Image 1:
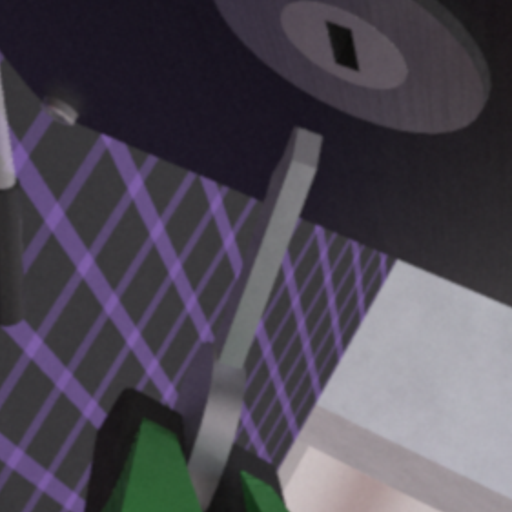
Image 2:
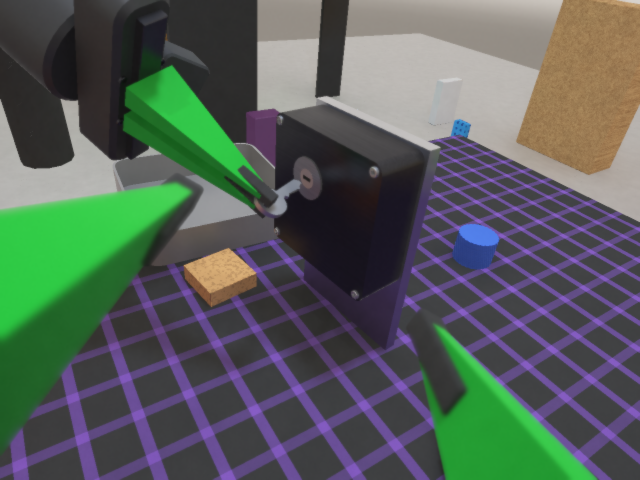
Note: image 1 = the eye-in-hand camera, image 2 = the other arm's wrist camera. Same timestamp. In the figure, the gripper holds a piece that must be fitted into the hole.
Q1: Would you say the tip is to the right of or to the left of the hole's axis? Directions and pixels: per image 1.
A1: right

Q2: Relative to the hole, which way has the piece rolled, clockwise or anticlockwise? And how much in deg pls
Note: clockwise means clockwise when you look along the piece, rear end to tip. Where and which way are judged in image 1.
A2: clockwise, 30°

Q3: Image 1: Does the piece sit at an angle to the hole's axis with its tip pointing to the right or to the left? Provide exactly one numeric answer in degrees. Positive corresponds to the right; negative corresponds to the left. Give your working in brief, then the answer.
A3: Tip at [308, 131]
30 mm back along its center line: [207, 406]
If it were straight, that would be at [163, 398]
The difference has a component of 44.9 px to the right
At about 9.91 px/mm, that's 44.9 / 9.91 = 4.5 mm
Its rear end leans asin(4.5 / 30) = 9° that way, so its tip points to the left
So: -9

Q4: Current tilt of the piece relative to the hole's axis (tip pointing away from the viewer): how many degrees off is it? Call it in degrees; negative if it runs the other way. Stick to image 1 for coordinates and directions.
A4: -20

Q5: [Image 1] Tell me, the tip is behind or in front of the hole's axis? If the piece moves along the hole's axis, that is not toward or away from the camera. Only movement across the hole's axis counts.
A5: behind

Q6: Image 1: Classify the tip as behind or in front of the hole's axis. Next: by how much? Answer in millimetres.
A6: behind, 2.3 mm
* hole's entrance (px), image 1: [343, 46]
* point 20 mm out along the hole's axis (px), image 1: [245, 225]
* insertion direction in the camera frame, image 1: [0.47, -0.88, 0.08]
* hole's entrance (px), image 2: [306, 178]
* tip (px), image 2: [299, 183]
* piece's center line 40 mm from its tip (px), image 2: [264, 207]
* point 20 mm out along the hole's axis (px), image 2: [282, 186]
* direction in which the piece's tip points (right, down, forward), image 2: [0.48, -0.45, 0.75]
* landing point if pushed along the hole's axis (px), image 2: [309, 180]
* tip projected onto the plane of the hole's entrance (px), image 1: [346, 60]

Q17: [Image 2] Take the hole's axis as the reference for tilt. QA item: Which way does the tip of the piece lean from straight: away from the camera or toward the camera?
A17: The tip leans 19° away from the camera.

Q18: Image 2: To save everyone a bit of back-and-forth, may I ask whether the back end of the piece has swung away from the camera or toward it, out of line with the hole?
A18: Toward
